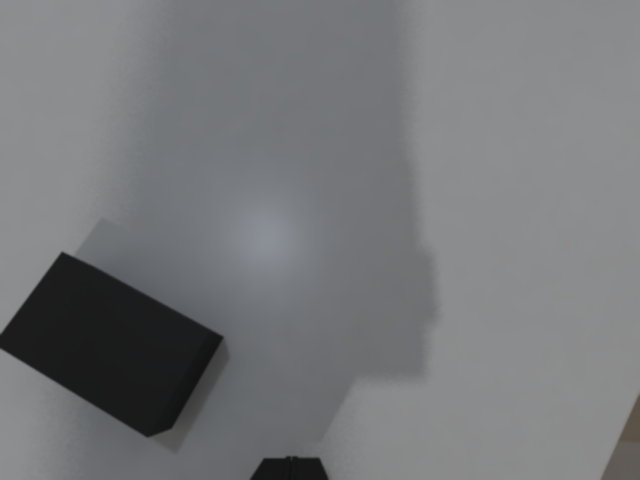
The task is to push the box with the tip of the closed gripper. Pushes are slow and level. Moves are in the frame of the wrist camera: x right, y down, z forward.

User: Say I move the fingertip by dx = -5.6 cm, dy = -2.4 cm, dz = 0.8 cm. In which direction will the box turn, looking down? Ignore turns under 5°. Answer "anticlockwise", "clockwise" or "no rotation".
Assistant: clockwise
